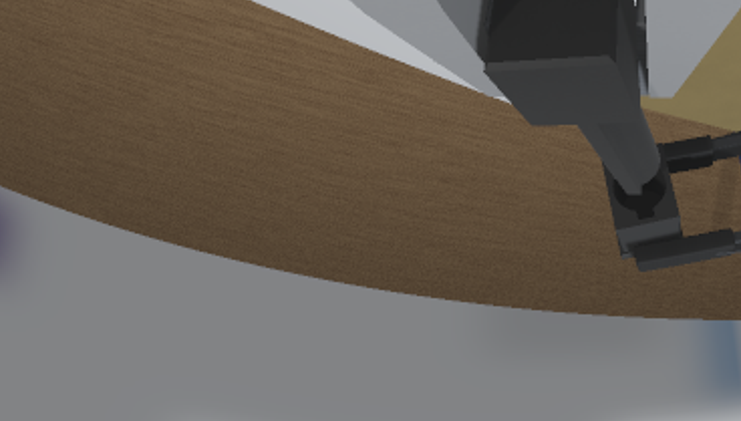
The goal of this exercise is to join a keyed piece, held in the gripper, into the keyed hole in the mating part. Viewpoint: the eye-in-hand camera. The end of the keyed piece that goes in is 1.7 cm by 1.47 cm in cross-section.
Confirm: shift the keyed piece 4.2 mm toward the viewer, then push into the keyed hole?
No. Swing the keyed piece's tail end 5° to the right and 3° away from the viewer, pivoting on its leading end. Roll it 12° anticlockwise, as seen from its tail end. Then make that move, and slide it straight in.
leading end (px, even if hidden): [634, 161]
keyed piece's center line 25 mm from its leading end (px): [619, 133]
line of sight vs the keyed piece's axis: 18°
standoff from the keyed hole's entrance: 9.1 mm
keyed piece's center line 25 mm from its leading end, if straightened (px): [628, 126]
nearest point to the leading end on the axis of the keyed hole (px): [637, 175]
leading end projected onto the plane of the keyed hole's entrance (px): [636, 172]
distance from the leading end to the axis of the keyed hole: 4.2 mm
